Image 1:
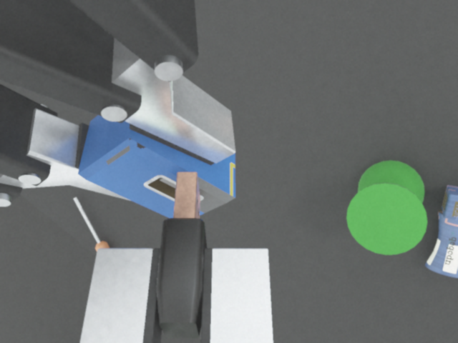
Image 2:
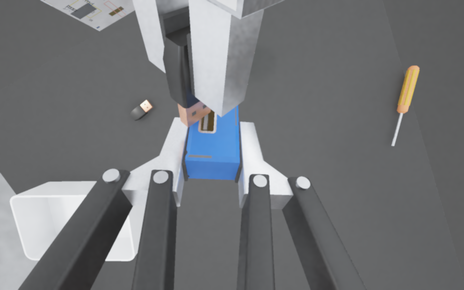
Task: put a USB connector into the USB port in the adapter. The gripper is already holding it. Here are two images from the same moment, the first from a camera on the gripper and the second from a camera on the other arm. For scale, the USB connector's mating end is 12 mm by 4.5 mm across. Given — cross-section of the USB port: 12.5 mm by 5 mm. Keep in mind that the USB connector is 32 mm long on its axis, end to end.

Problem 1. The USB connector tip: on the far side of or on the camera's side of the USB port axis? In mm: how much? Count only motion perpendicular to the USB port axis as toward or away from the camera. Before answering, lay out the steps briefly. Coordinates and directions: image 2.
Image 2: tip at (196, 116), USB port at (208, 118)
Image 1: tip at (189, 186), USB port at (174, 191)
Let g be the gap along the axis, d the offset away from image 2's camera, and s the offset to the right in image 2
s ≈ -4.7 mm
In image 2 it looks 0.7 mm out along the axis: 0.65 g + 0.76 d + 0.04 s = 0.7
In image 1 it looks 3.3 mm across the axis (right is positive): 0.84 d - 0.55 s = 3.3
Solving: g = 0.4 mm, d = 0.9 mm
=> 0.9 mm to the far side
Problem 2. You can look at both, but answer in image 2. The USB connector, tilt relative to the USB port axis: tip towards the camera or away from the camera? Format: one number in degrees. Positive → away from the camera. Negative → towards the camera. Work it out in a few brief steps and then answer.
If it were straight, the USB connector would be seen about 41° from end-on
It's seen about 41° from end-on
Its back end leans 41 - 41 = 0°
=> 0
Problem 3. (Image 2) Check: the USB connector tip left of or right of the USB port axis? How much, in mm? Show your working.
Tip at (196, 116), USB port at (208, 118)
Gap along the axis ≈ 0.3 mm
Pushed straight in, it lands at (196, 117)
Its miss has a component of 11.9 px left
Scale that way ≈ 2.53 px/mm
Offset = 11.9 / 2.53 = 4.7 mm
=> 4.7 mm left
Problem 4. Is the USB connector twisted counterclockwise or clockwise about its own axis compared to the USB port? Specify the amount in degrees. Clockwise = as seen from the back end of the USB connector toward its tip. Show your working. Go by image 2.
Across its tip, its midline runs from (184, 124) to (207, 109)
Matched to the USB port, that would run from (194, 128) to (197, 105)
So it's rolled about 43° clockwise
=> 43 deg clockwise
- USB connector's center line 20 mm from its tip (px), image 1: (184, 268)
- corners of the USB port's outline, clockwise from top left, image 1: (146, 184), (160, 176), (200, 197), (186, 204)
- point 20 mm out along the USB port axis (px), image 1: (167, 272)
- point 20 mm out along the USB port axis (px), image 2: (208, 76)
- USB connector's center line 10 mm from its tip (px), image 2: (194, 97)
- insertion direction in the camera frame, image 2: [-0.11, 0.54, 0.84]
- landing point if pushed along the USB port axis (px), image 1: (189, 184)
